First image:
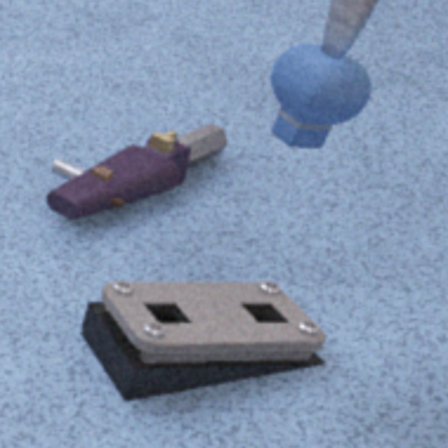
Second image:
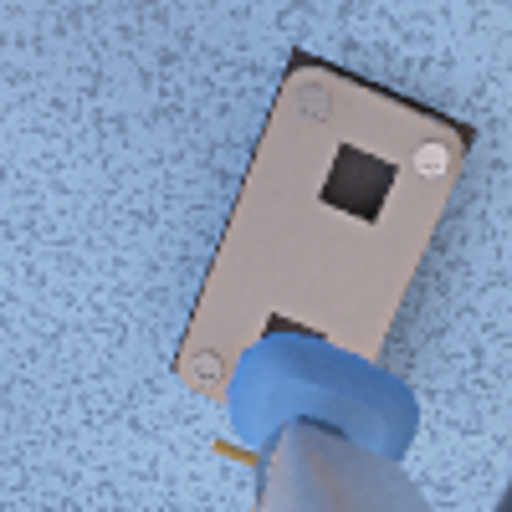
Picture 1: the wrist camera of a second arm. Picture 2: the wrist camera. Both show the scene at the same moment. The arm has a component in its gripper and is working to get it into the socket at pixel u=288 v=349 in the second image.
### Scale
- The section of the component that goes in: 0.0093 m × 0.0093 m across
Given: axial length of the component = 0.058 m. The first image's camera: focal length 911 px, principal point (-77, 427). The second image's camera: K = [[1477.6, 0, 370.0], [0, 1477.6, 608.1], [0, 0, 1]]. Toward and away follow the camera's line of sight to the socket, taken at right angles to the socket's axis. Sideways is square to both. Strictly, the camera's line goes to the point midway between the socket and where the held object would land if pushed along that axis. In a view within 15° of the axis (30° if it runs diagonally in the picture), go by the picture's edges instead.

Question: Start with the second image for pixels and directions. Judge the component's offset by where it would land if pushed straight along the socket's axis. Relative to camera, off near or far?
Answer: Near
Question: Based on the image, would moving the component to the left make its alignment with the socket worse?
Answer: No
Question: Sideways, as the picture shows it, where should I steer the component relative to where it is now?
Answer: Further left
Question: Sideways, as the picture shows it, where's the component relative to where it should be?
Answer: Too far right
